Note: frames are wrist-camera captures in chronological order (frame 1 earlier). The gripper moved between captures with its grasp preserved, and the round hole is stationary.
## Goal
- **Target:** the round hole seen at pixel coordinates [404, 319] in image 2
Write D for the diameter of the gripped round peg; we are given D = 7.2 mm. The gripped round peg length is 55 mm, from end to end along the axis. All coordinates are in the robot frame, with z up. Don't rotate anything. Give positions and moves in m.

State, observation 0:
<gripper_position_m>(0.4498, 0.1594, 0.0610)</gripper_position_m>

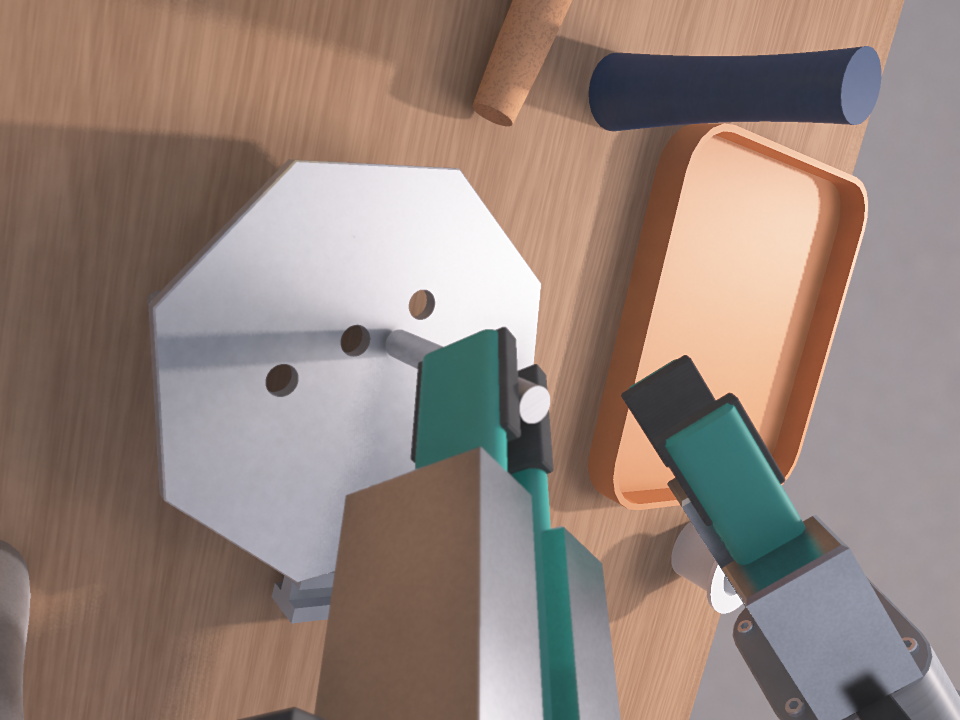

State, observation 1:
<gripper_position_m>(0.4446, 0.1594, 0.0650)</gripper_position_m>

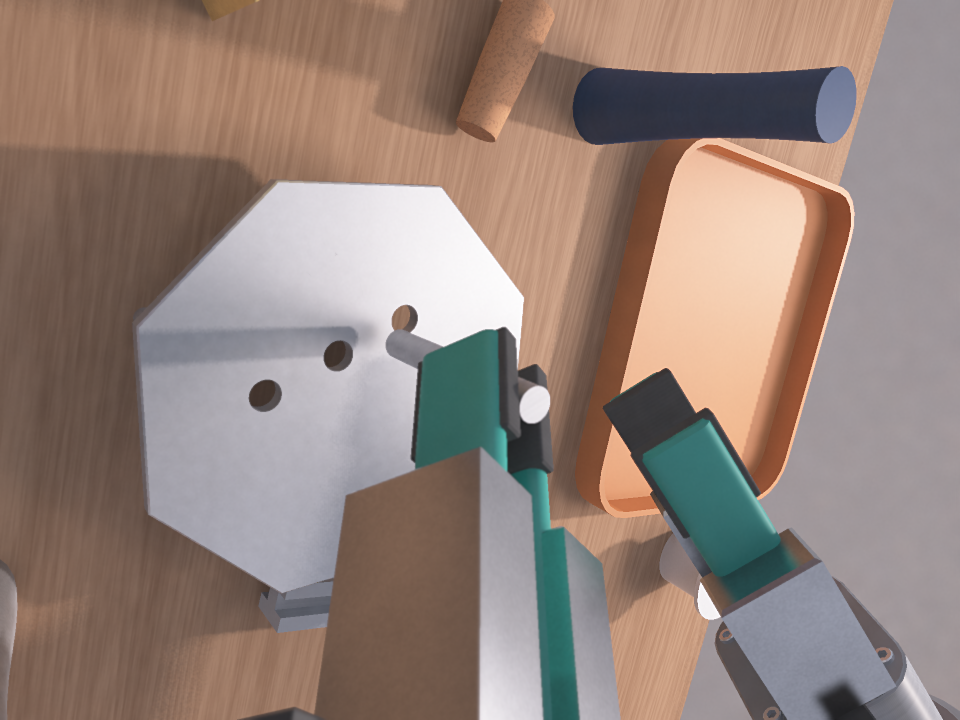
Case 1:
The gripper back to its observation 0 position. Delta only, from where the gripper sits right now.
(0.0052, 0.0000, -0.0040)
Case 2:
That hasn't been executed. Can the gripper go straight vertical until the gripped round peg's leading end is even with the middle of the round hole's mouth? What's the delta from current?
(0.0000, 0.0000, -0.0055)
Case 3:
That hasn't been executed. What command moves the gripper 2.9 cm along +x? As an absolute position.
(0.4736, 0.1594, 0.0650)
